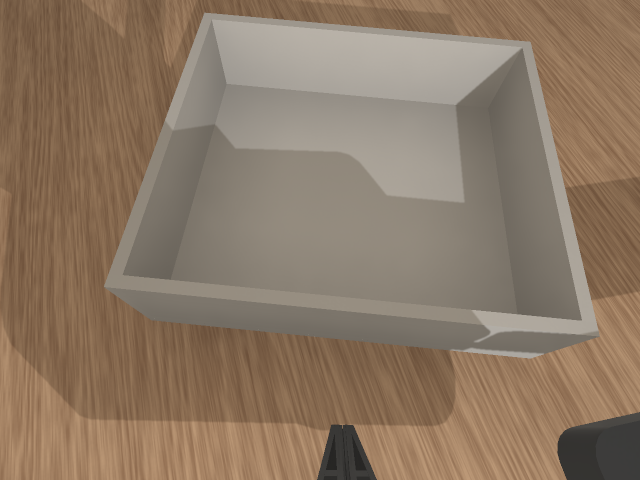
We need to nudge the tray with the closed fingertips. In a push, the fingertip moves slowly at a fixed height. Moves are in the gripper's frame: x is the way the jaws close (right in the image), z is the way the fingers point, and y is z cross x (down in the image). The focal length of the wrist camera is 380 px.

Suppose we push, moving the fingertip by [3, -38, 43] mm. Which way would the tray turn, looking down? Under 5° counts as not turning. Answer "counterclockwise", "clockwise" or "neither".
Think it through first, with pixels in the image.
The push goes from [340, 446] to [347, 266].
In the image, it goes mostly up.
The center of mass is at [352, 180].
The push's line passes through the center of mass.
Pushing up, through the center of mass, slides it with almost no turn.
Answer: neither

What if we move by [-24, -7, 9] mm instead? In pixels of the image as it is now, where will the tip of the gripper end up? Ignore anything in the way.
[261, 402]

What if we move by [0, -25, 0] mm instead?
[345, 380]

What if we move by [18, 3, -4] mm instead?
[403, 468]
